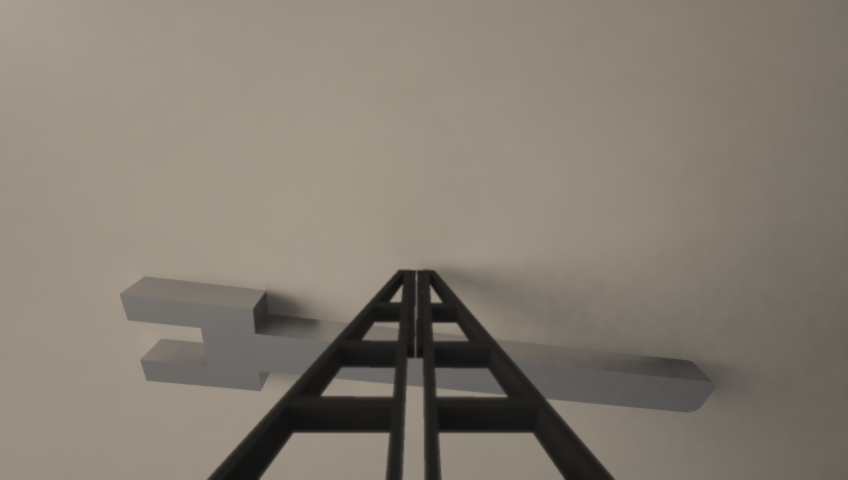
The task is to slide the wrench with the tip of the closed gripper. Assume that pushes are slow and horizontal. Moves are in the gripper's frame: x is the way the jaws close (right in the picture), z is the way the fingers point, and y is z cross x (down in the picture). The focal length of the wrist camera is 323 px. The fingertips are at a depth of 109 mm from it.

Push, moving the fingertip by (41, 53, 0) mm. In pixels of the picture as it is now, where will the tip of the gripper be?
(513, 386)

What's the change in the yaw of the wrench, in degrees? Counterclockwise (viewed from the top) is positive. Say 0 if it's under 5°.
-12

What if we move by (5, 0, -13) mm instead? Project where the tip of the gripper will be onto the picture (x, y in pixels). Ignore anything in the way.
(433, 297)
